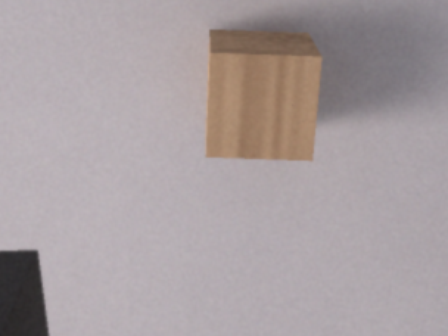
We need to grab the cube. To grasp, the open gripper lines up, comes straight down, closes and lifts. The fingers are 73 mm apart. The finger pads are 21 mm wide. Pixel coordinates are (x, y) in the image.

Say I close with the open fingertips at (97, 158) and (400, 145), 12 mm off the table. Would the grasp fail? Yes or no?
No
